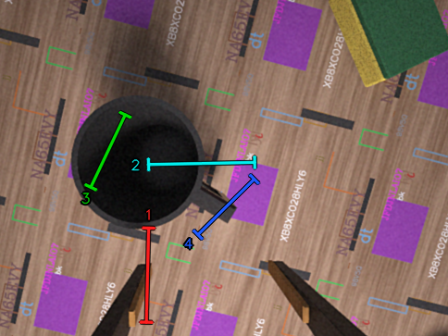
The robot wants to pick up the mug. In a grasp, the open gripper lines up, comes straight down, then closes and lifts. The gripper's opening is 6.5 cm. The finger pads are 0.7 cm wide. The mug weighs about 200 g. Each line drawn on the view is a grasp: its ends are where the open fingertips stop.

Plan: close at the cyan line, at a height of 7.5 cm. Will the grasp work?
Yes
